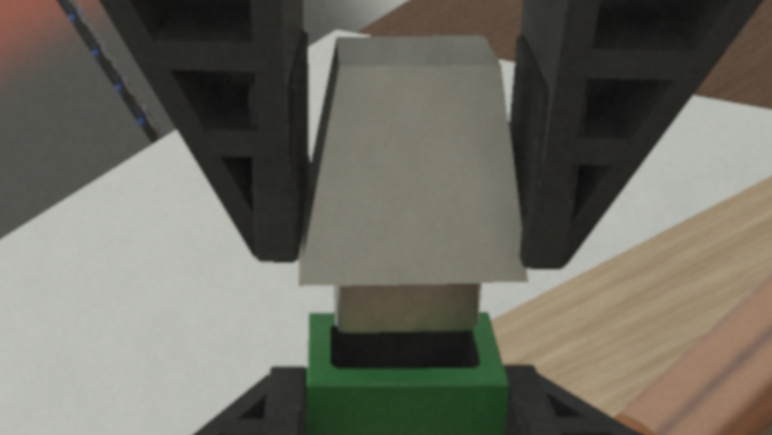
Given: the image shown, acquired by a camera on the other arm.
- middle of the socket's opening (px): (403, 345)
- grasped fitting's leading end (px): (404, 312)
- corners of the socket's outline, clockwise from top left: (329, 323), (471, 322), (482, 368), (330, 369)
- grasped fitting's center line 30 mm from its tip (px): (413, 105)
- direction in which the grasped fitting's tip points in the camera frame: [-0.01, 0.91, 0.42]
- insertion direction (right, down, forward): [-0.01, 0.91, 0.42]
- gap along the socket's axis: 5.0 mm
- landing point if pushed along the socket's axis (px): (402, 342)
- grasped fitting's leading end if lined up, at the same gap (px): (404, 314)
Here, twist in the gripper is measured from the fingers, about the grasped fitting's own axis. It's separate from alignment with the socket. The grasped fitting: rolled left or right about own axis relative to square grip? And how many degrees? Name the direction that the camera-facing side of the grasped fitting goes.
right, 4.6°
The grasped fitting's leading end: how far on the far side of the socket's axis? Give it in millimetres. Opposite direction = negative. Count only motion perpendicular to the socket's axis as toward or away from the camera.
0.5
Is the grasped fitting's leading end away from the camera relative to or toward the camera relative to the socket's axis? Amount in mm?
away, 0.5 mm
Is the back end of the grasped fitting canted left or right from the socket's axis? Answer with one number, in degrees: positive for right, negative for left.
0.0
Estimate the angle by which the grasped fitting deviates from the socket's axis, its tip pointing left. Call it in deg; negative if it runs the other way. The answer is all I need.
0.0
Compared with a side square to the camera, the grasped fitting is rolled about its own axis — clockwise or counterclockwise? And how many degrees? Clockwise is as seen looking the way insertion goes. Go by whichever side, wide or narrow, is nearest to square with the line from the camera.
counterclockwise, 7.3°
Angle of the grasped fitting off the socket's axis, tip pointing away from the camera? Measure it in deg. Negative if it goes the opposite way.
0.0
